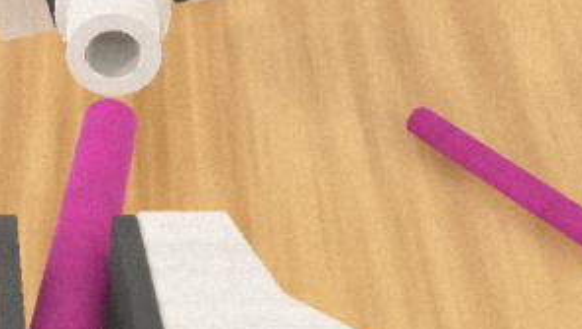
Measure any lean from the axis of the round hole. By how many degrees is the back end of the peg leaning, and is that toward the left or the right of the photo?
7°, toward the left.
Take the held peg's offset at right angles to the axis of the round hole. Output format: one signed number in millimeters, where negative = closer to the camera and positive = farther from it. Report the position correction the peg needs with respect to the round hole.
-1.4
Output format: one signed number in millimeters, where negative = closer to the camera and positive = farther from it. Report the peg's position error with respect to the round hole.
1.4
